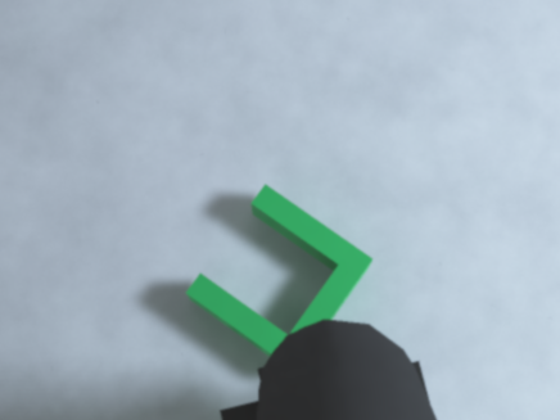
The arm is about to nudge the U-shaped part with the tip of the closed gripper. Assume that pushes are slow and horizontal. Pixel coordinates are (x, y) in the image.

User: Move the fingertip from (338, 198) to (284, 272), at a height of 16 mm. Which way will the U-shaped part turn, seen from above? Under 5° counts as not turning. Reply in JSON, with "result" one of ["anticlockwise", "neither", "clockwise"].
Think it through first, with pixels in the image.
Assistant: In the image, it goes mostly down.
The center of mass is at (290, 287).
The push's line passes left of the center of mass.
Pushing down, left of the center of mass, turns it counterclockwise.
Answer: {"result": "anticlockwise"}
